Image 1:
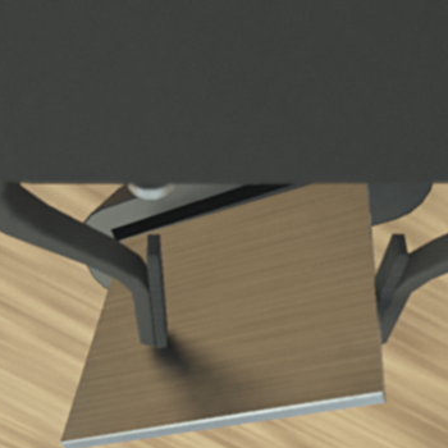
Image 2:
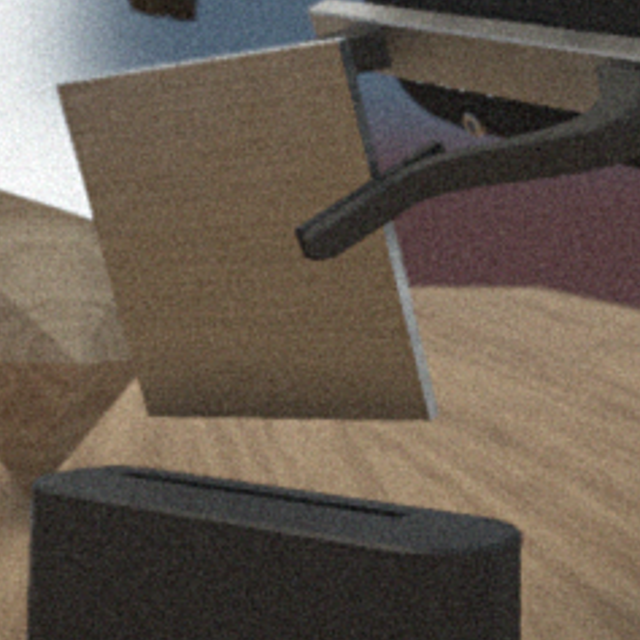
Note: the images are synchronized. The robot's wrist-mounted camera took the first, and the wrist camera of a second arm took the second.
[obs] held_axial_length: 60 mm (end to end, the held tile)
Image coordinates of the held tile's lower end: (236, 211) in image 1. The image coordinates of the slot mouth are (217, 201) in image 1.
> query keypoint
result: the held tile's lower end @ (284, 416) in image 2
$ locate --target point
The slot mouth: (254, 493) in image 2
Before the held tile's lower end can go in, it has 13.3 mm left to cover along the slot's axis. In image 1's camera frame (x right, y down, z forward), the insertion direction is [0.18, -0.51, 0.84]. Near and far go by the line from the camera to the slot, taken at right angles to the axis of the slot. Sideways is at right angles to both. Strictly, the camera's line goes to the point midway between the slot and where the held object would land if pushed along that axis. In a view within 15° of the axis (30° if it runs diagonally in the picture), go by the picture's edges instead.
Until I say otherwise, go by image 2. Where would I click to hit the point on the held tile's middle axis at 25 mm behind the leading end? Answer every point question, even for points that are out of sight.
(247, 272)

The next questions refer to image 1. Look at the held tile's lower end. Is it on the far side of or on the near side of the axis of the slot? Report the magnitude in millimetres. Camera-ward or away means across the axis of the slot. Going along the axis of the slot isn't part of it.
4.1 mm to the near side

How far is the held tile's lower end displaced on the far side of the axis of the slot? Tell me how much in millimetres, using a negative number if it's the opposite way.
-4.1

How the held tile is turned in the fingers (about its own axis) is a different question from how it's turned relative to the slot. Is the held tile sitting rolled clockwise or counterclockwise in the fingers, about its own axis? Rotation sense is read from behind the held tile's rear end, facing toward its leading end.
Counterclockwise

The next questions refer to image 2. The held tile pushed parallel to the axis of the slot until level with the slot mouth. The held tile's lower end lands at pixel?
(283, 498)

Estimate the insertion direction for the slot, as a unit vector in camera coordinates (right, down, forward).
[-0.01, 1.00, -0.07]

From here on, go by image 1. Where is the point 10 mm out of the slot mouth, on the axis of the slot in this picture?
(211, 213)

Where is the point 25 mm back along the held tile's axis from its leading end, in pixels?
(226, 285)

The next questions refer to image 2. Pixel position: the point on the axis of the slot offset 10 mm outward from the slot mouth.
(256, 432)

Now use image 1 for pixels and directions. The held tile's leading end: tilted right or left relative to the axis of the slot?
Left

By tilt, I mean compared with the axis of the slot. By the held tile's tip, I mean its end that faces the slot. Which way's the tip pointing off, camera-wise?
Toward the camera.

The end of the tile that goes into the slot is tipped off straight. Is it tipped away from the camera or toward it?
toward

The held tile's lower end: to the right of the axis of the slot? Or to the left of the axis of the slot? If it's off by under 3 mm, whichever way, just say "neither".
Right

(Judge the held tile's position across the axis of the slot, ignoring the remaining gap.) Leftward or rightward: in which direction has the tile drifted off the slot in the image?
Rightward

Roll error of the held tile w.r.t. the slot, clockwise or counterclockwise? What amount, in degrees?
0°

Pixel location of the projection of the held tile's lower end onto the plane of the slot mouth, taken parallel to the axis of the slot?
(243, 195)

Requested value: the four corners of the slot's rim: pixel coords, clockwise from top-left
(110, 229), (334, 155), (338, 170), (115, 241)

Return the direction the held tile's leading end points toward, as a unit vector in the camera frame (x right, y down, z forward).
[0.13, -0.77, 0.63]
